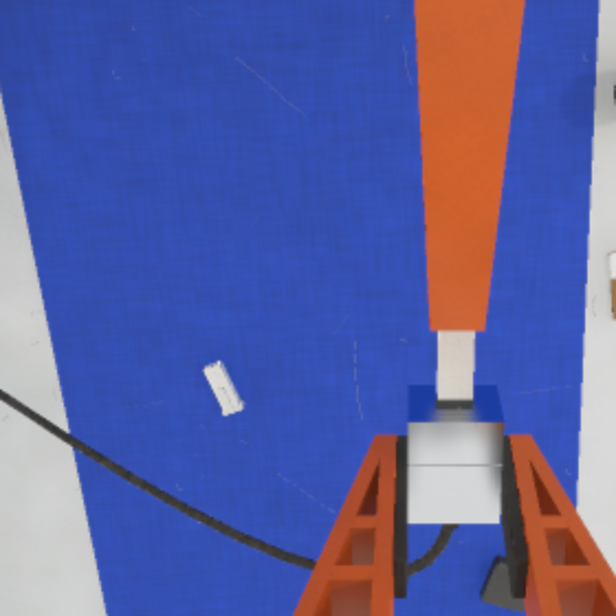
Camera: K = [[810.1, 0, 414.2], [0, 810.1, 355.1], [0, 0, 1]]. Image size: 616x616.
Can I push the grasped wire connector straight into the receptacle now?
Yes. It's lined up and straight, so push it straight in.
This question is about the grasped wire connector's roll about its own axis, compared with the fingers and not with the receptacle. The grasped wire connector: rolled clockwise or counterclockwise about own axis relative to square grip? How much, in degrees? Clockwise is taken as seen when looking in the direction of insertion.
Hard to tell from this view: somewhere between 12.0 degrees clockwise and 18.0 degrees counterclockwise. A closer look or another angle would help.
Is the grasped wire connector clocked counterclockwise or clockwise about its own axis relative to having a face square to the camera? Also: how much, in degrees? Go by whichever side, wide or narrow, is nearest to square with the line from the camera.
Can't tell exactly from this view: somewhere between 11.0 degrees clockwise and 19.0 degrees counterclockwise. I'd look again from closer, or from another side.
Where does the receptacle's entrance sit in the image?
(454, 402)
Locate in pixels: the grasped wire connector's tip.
(454, 395)
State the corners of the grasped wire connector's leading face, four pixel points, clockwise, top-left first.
(437, 390), (471, 390), (472, 400), (437, 400)
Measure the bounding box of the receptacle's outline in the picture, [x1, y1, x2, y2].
[435, 396, 474, 408]
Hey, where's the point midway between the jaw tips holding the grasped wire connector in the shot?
(454, 310)
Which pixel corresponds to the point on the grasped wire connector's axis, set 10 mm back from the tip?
(455, 349)
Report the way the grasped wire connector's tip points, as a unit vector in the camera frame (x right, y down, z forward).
[0.00, 0.91, 0.41]
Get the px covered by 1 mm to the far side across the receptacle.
2.3
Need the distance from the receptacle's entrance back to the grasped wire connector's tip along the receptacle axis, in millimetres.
2 mm
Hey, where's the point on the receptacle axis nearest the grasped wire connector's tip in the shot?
(454, 395)
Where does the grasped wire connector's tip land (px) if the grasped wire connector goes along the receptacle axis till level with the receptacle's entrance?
(454, 402)
